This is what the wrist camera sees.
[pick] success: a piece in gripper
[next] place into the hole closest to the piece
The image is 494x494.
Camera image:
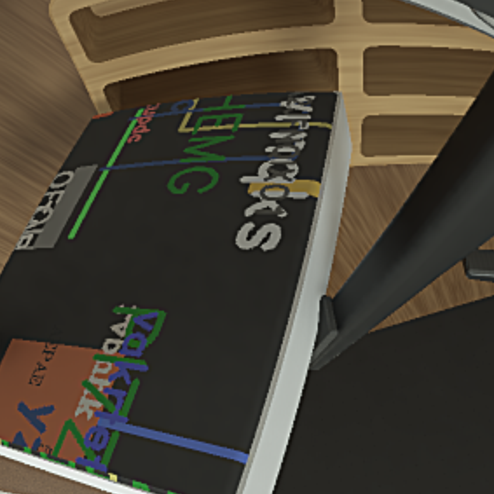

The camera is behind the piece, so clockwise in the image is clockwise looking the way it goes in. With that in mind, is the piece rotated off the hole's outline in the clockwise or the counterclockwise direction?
It's rotated off in the counterclockwise direction.

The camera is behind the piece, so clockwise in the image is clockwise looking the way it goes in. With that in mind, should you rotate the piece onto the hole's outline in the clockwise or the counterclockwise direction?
Rotate it in the clockwise direction.

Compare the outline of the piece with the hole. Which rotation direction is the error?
Counterclockwise

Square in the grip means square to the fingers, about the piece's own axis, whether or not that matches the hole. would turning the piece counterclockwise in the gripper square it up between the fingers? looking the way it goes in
no

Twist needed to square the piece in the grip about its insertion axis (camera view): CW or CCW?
CW

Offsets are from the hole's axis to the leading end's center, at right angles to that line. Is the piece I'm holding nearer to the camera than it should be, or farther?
It's nearer than it should be.

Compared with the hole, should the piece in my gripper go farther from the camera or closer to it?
It should go farther from the camera.

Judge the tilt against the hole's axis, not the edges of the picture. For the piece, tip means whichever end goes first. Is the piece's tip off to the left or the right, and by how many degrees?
The right, 21.2°

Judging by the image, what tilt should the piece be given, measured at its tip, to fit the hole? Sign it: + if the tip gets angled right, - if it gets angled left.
-21.2°

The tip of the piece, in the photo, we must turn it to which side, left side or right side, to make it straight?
left

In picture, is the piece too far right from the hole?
No

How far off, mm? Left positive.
7 mm

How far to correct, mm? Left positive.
-7 mm
